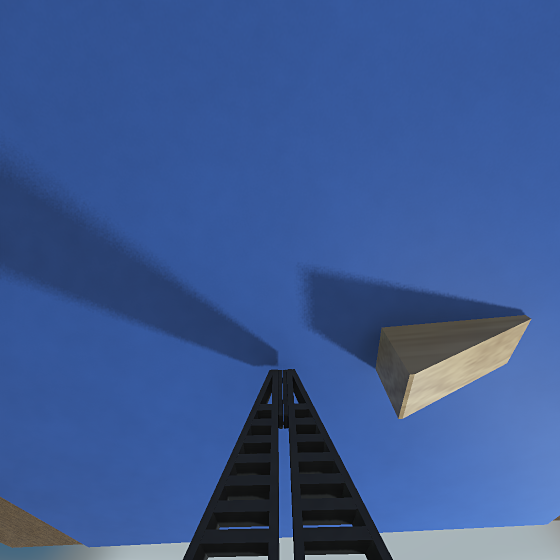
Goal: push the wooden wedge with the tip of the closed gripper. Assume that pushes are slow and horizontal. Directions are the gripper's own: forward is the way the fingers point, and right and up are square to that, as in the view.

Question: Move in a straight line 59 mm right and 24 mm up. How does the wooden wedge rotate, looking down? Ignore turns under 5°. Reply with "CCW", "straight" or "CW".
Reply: CW
